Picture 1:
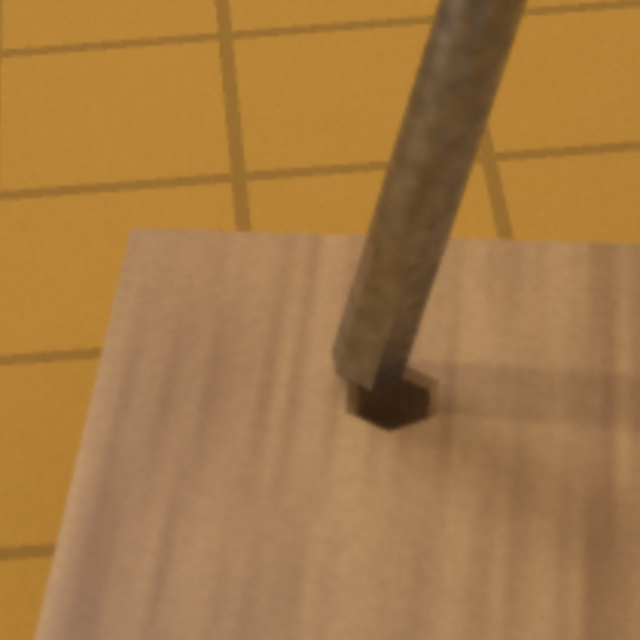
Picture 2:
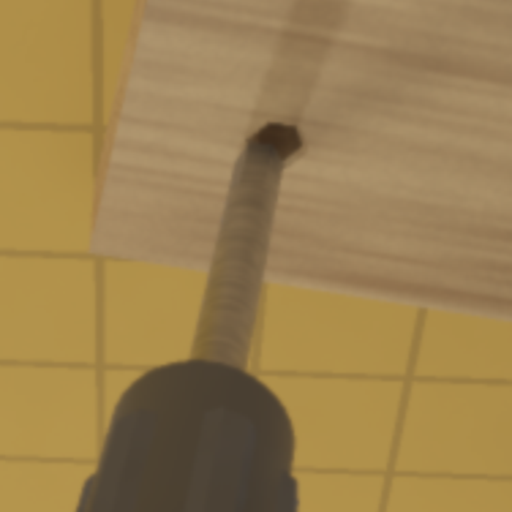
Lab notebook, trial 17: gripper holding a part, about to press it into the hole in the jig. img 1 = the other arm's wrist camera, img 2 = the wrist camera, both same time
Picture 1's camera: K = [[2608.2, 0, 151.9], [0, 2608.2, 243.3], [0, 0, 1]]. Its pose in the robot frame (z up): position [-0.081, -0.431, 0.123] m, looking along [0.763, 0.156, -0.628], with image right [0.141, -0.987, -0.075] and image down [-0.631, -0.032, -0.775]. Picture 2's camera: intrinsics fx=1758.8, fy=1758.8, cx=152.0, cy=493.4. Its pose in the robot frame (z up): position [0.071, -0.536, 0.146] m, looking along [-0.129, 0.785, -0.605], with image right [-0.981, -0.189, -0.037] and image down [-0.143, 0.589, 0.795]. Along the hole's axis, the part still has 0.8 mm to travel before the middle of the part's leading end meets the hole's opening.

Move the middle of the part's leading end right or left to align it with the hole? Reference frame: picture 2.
Right
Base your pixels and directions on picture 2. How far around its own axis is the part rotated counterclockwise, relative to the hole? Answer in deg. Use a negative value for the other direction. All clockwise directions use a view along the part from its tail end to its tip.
11.1
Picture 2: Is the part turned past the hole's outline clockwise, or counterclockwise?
counterclockwise
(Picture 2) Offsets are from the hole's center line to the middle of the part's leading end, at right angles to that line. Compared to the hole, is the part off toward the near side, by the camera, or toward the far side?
Toward the far side, 1.5 mm.
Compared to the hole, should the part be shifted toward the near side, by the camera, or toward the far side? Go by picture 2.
Toward the near side, 1.5 mm.
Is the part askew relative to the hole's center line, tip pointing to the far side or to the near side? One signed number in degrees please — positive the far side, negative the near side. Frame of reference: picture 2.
17.3
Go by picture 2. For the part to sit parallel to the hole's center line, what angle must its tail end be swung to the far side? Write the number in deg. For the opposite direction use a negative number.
17.3
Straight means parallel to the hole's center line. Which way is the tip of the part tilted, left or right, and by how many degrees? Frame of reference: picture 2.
Right, 4.9 degrees
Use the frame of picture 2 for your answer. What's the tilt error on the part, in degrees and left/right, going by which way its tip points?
4.9° right
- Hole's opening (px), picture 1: (392, 396)
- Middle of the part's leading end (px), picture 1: (364, 371)
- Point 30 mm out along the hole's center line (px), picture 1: (383, 1)
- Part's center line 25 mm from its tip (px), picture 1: (473, 29)
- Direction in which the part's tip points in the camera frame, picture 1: [-0.21, 0.83, 0.52]
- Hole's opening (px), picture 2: (277, 145)
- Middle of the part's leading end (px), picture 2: (259, 162)
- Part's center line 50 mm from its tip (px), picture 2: (202, 435)
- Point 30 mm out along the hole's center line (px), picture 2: (279, 370)
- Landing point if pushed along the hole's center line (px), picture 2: (259, 156)
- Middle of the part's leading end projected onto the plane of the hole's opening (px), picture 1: (364, 380)
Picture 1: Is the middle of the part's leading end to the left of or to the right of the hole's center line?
Left
